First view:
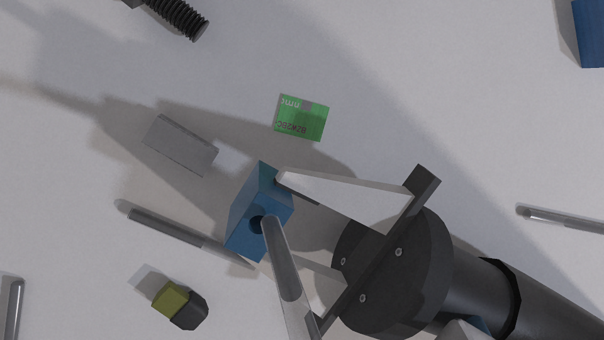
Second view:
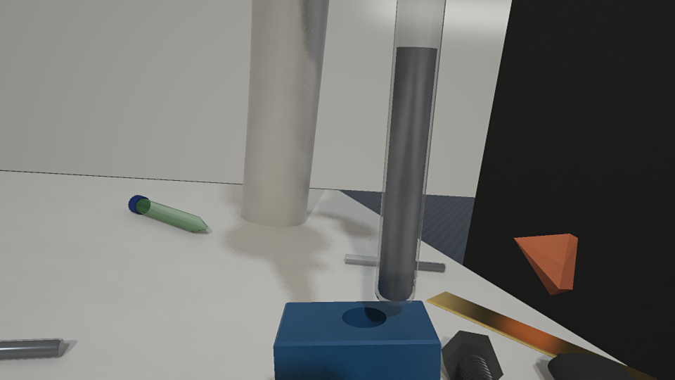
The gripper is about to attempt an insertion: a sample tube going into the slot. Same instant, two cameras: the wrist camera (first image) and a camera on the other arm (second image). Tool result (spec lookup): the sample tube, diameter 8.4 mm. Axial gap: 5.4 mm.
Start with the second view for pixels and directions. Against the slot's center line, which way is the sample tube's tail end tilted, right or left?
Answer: Right
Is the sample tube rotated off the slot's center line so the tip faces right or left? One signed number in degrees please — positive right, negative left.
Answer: -4
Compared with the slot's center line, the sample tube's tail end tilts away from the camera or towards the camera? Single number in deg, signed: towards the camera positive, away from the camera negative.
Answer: 5
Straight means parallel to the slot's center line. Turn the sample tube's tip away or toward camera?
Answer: toward
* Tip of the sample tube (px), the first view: (269, 221)
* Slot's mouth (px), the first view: (258, 224)
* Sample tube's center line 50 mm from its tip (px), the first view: (291, 293)
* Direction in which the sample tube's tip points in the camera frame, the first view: [-0.22, -0.33, 0.92]
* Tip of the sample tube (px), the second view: (394, 296)
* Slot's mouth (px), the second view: (364, 317)
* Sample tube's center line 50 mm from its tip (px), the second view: (417, 46)
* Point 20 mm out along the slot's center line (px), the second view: (363, 227)
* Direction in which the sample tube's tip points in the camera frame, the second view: [-0.05, 0.96, 0.27]
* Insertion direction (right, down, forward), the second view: [0.02, 0.98, 0.17]
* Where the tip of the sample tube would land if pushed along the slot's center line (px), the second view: (394, 320)
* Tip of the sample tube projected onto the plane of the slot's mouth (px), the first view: (269, 216)
